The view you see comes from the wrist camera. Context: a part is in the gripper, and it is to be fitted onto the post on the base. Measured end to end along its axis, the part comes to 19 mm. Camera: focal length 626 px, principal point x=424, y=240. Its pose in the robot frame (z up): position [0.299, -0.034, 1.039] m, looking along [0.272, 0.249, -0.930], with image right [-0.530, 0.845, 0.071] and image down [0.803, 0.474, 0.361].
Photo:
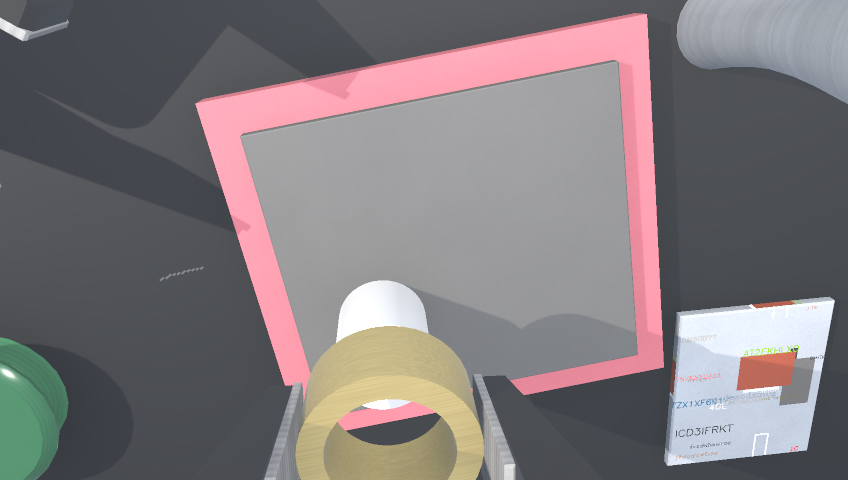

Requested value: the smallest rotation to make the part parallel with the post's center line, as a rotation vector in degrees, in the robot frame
[0, 0, 0]

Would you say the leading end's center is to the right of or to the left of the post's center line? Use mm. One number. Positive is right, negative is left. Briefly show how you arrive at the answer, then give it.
Leading end at x=388, y=397, post at x=383, y=367
Gap along the axis ≈ 16.0 mm
Pushed straight on, it lands at x=387, y=359
Its miss has a component of 4.3 px right
Scale that way ≈ 4.02 px/mm
Offset = 4.3 / 4.02 = 1.1 mm
Answer: 1.1

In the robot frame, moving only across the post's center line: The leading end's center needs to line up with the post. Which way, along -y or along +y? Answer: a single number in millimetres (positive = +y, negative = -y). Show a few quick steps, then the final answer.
Move right ≈ -1.1 mm, along [-0.53, 0.85, 0.00]
Move to the far side ≈ 2.4 mm, along [0.85, 0.53, 0.00]
y: -1.1 × 0.85 + 2.4 × 0.53 = 0.3 mm
Answer: 0.3

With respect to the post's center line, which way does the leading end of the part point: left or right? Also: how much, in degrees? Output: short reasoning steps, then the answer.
Leading end at x=388, y=397
10 mm back along its center line: x=389, y=426
If it were straight, that would be at x=389, y=426
The difference has a component of 0.0 px left
At about 4.77 px/mm, that's 0.0 / 4.77 = 0.0 mm
Its tail end leans asin(0.0 / 10) = 0° that way
Answer: 0°

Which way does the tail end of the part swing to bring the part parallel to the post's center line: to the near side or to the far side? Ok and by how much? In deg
0°

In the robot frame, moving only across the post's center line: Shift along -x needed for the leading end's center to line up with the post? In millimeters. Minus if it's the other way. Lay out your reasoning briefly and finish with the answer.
Move right ≈ -1.1 mm, along [-0.53, 0.85, 0.00]
Move to the far side ≈ 2.4 mm, along [0.85, 0.53, 0.00]
x: -1.1 × -0.53 + 2.4 × 0.85 = 2.6 mm
Answer: -2.6

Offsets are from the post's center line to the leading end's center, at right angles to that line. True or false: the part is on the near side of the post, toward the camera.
True

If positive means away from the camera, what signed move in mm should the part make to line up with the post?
+2.4 mm
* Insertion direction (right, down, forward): [-0.07, -0.36, 0.93]
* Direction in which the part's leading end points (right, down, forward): [-0.07, -0.36, 0.93]
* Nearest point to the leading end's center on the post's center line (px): x=384, y=406
